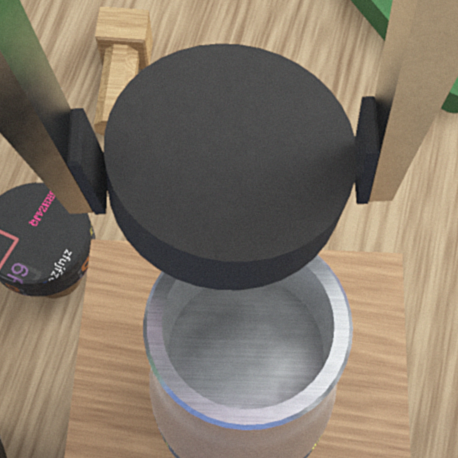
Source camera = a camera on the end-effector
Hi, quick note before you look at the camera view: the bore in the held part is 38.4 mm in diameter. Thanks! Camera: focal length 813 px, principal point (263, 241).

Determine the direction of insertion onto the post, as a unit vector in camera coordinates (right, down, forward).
[-0.04, 0.39, 0.92]

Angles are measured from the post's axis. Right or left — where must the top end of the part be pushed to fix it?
It must be pushed to the left.

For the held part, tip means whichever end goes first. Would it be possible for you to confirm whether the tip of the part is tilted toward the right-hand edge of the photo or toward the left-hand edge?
It is tilted toward the left-hand edge.

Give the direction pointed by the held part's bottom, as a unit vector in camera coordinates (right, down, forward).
[-0.12, 0.43, 0.90]

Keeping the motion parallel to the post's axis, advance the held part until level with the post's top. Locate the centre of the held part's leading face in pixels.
(226, 205)

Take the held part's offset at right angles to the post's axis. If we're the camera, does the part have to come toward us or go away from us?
toward us

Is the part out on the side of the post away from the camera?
Yes

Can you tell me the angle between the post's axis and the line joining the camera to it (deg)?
18°

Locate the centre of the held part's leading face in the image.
(226, 181)

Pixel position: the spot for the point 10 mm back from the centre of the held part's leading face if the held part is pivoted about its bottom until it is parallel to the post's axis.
(227, 153)

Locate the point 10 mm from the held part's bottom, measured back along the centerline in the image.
(231, 151)

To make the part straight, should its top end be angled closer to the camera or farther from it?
It should be angled closer to the camera.

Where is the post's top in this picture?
(248, 322)
